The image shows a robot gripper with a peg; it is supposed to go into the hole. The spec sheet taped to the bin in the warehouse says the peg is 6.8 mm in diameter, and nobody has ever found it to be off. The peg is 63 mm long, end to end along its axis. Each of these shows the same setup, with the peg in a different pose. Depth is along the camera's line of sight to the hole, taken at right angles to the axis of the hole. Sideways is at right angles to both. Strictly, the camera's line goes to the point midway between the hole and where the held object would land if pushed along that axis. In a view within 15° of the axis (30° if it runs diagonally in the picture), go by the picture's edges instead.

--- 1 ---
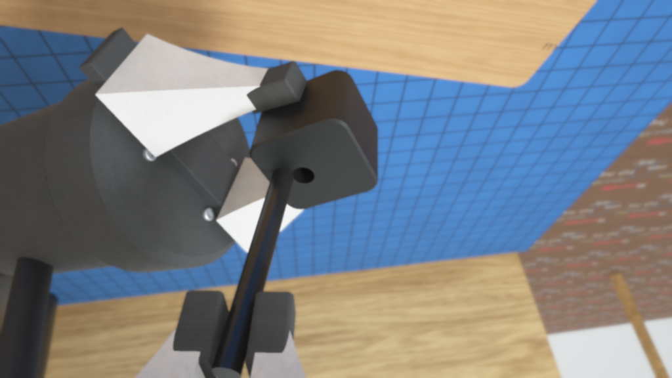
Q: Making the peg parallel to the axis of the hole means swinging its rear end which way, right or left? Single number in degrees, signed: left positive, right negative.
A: -3
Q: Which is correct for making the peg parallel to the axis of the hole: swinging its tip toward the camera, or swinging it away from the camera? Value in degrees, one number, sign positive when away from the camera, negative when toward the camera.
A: 1
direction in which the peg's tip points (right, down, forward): [0.12, -0.71, 0.69]

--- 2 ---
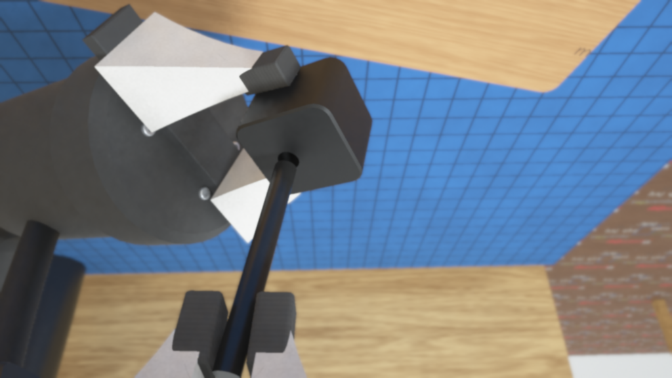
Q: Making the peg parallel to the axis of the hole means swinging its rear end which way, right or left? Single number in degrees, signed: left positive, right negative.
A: 3
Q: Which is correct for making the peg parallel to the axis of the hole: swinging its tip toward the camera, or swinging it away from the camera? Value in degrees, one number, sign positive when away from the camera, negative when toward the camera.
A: 4
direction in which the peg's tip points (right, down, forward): [0.14, -0.76, 0.63]

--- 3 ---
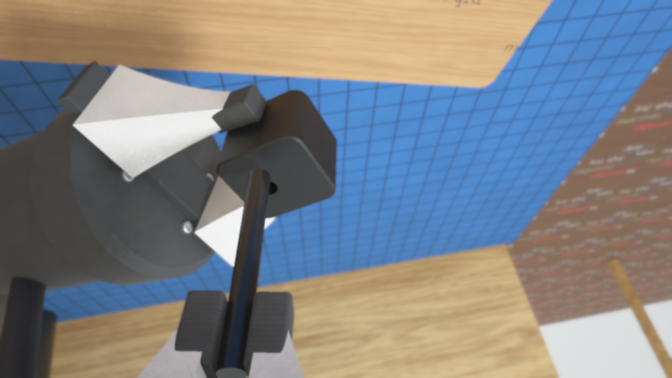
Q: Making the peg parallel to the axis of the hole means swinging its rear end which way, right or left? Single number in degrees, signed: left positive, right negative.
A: 2
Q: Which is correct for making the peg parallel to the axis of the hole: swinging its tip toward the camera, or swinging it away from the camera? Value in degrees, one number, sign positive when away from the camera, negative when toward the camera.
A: -1
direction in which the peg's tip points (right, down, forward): [-0.02, -0.71, 0.71]

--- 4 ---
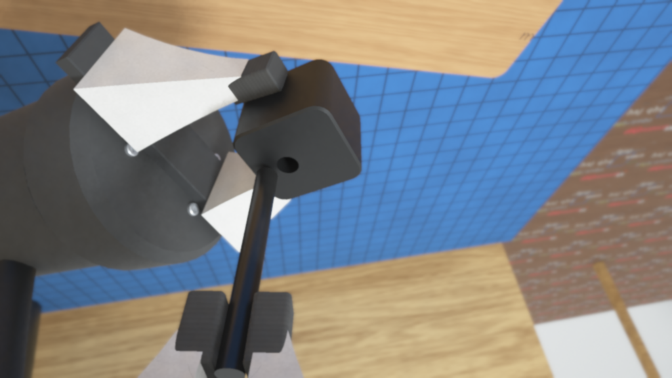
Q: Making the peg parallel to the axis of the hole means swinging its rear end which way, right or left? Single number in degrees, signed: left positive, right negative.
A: 0
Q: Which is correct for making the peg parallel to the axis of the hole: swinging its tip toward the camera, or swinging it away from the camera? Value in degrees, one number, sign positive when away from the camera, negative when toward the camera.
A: 0
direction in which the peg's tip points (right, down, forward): [0.03, -0.72, 0.70]

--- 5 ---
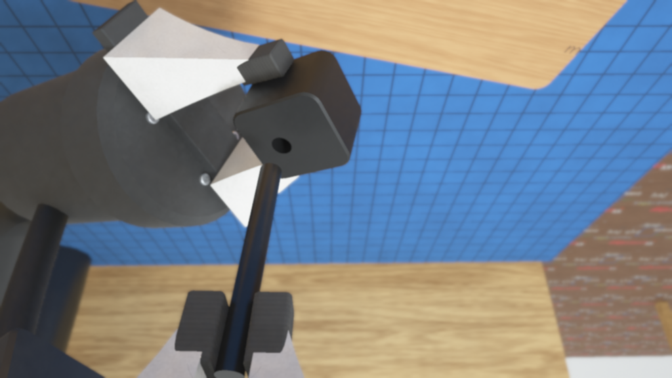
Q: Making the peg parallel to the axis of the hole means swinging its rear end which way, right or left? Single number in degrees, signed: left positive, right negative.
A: 8
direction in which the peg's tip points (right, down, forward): [0.05, -0.75, 0.66]

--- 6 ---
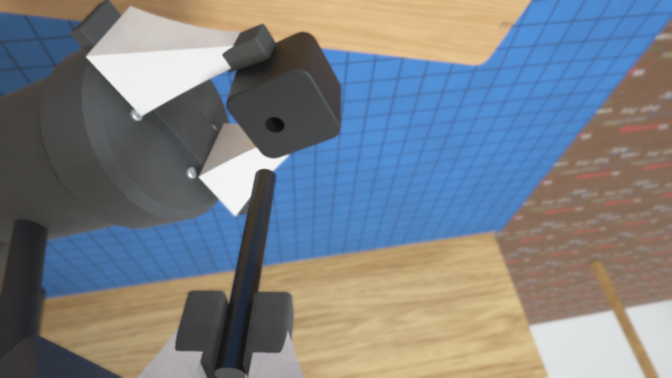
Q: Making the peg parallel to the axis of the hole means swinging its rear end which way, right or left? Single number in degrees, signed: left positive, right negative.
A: 0
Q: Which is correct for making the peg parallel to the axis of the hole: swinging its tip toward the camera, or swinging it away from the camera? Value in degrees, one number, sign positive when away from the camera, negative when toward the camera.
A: 0
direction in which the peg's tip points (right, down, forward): [0.02, -0.71, 0.70]

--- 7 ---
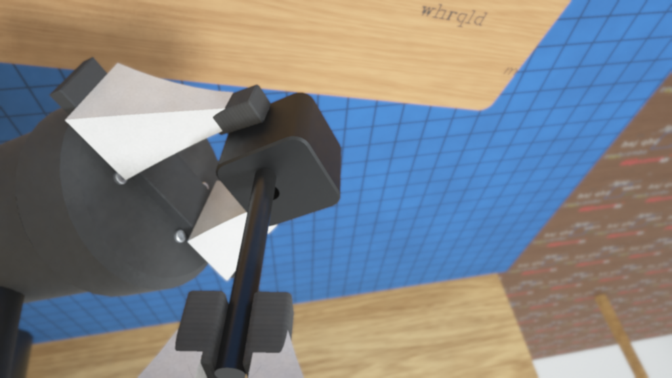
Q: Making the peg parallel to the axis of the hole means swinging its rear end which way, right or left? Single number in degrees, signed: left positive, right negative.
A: 1
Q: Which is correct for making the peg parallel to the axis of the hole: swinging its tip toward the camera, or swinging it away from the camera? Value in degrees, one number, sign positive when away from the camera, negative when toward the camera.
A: 3
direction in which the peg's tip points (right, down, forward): [0.02, -0.71, 0.70]
